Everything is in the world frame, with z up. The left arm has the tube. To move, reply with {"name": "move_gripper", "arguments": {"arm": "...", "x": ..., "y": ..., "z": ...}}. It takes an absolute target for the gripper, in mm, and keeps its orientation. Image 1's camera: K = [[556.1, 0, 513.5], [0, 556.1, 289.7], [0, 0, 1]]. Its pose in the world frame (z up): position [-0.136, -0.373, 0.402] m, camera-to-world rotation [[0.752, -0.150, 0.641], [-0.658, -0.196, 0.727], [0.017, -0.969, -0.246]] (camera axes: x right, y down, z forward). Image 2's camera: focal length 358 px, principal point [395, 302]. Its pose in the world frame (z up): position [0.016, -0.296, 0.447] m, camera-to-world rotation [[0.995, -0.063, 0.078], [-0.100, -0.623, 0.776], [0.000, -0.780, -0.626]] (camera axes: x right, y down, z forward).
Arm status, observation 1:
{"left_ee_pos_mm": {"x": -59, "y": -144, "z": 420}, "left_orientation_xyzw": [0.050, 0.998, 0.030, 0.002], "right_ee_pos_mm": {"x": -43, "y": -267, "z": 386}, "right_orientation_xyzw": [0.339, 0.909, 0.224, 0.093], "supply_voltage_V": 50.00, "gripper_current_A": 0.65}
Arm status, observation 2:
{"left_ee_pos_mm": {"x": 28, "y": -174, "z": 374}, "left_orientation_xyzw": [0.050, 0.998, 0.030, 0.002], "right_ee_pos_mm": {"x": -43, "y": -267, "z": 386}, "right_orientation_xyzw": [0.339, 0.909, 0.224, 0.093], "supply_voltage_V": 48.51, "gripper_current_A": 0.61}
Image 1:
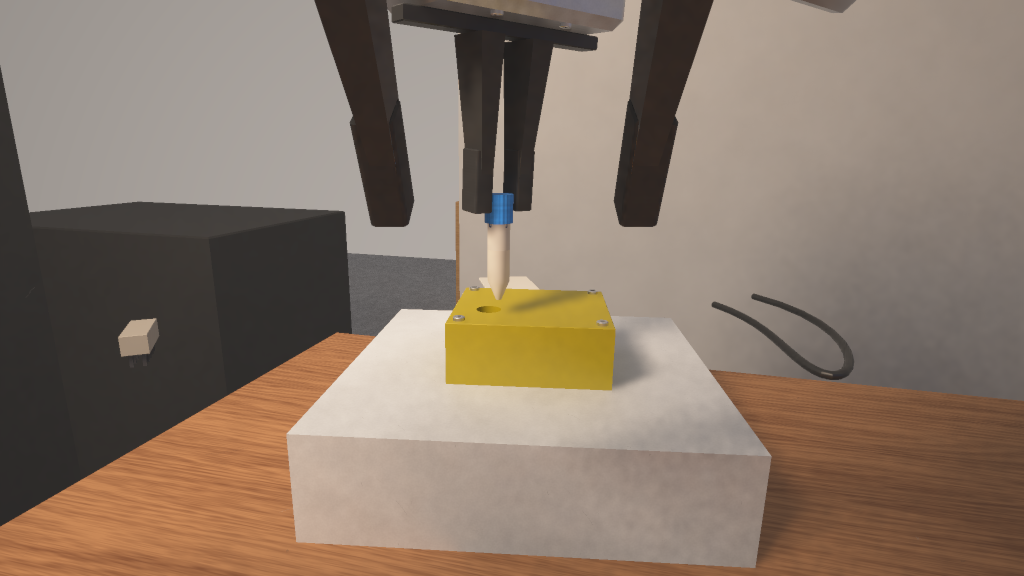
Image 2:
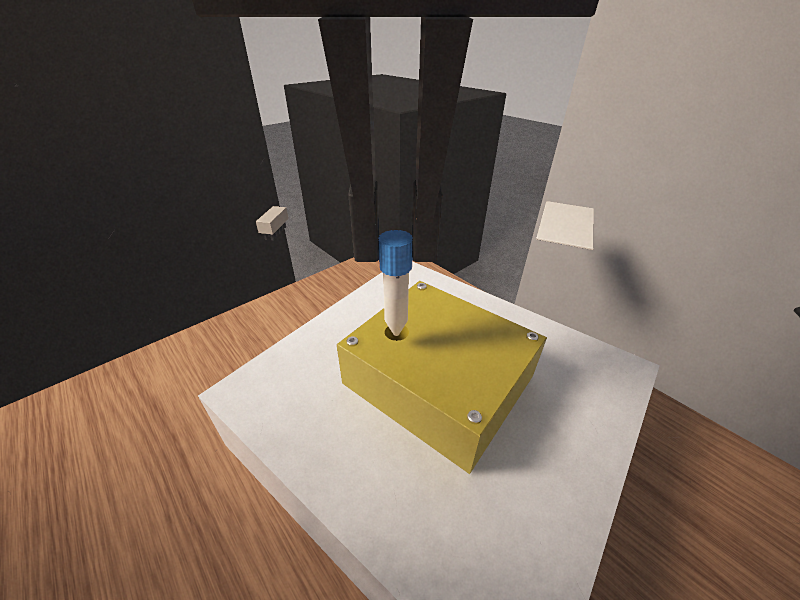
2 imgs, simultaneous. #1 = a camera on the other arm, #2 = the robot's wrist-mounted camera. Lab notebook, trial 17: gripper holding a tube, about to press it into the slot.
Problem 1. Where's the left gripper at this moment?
{"x": 28, "y": -174, "z": 374}
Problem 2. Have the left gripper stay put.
{"name": "move_gripper", "arguments": {"arm": "left", "x": 28, "y": -174, "z": 374}}
